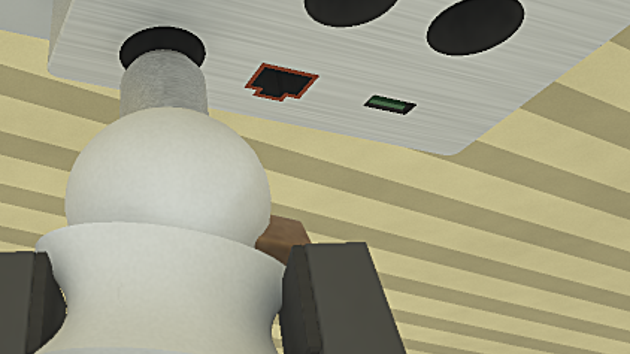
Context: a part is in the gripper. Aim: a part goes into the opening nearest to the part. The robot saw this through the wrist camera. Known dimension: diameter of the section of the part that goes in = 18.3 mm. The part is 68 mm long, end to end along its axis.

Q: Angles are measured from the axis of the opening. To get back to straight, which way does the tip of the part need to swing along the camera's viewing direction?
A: Toward the camera

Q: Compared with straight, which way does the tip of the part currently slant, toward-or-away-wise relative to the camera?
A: Away from the camera

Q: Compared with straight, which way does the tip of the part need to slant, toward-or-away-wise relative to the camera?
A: Toward the camera

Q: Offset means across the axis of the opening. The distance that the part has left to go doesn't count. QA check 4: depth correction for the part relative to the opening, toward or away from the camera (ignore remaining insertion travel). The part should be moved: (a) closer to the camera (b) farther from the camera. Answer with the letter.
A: a

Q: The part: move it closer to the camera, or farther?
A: Closer

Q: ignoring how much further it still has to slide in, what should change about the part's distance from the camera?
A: make it closer
